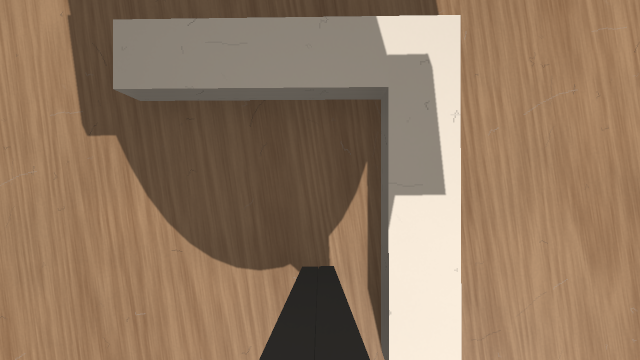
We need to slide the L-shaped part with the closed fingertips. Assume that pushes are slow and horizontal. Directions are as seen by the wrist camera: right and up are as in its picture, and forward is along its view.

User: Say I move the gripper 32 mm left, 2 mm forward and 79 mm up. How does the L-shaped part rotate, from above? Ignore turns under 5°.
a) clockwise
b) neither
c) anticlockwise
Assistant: a

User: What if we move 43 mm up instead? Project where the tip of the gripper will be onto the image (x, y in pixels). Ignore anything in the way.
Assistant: (318, 138)
